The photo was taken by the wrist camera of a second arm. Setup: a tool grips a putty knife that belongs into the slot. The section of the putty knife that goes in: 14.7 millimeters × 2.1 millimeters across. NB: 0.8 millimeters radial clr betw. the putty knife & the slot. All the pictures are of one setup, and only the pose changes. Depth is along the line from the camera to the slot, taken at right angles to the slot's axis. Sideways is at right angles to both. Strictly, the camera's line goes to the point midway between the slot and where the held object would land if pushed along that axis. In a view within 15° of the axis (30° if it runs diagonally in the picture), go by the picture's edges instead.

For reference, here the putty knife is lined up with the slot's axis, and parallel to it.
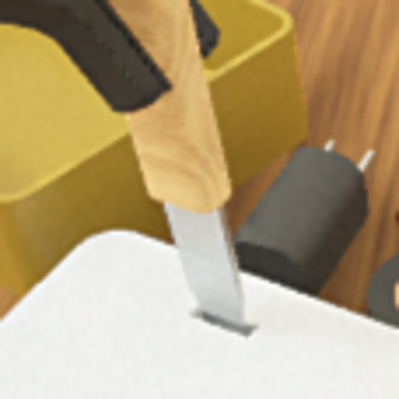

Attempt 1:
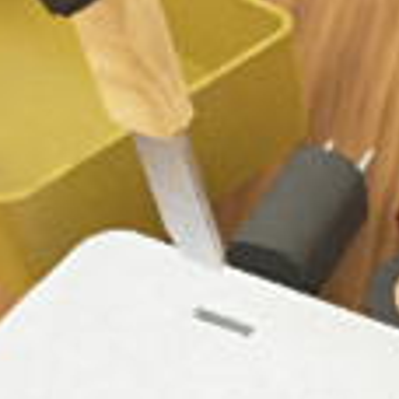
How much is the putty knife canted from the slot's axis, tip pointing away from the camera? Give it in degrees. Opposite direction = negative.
-4
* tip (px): (203, 264)

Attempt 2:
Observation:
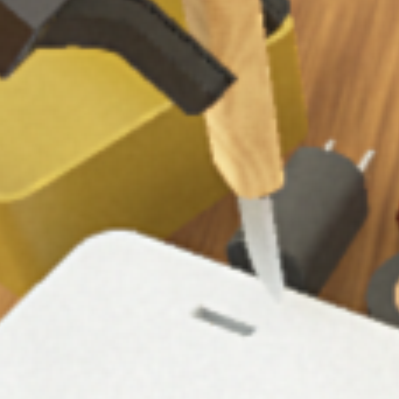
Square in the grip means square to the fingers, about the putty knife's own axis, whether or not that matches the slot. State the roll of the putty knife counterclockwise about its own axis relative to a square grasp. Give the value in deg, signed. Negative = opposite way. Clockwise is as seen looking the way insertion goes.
-33
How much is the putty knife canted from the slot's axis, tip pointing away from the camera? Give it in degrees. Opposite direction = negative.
5
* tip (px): (268, 287)

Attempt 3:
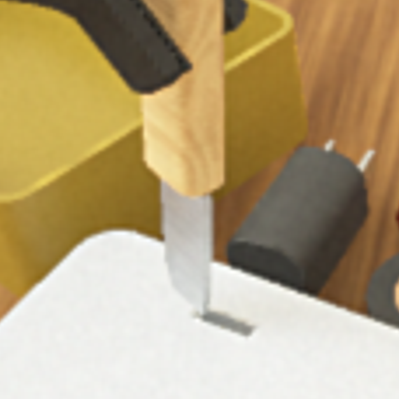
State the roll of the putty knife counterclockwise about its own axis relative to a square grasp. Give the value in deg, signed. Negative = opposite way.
-18
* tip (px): (189, 300)

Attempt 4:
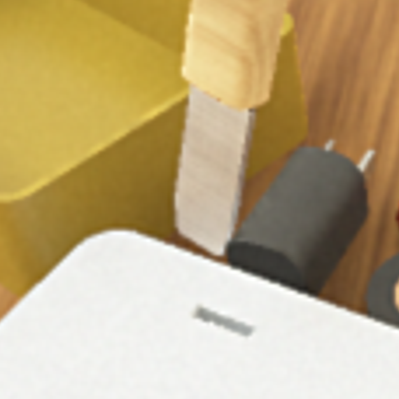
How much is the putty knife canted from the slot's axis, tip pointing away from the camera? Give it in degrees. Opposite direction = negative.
-3
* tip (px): (199, 243)

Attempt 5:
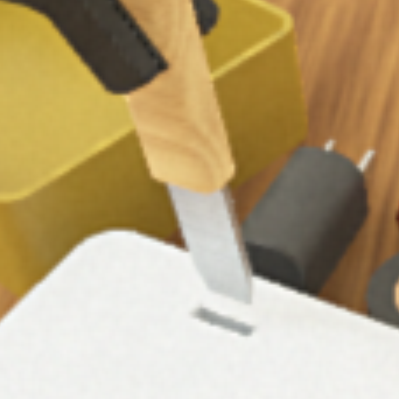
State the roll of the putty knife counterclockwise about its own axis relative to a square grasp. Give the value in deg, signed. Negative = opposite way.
0
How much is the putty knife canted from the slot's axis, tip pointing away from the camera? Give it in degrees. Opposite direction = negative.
1
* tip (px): (230, 296)

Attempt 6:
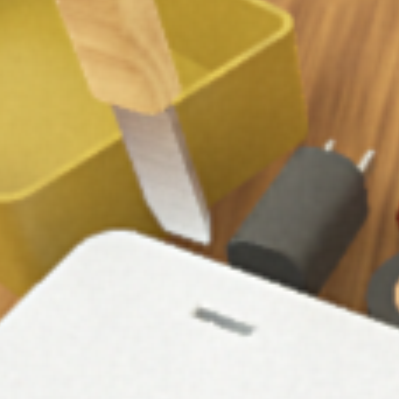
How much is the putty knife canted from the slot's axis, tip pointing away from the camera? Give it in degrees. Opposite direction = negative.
1
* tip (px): (187, 235)
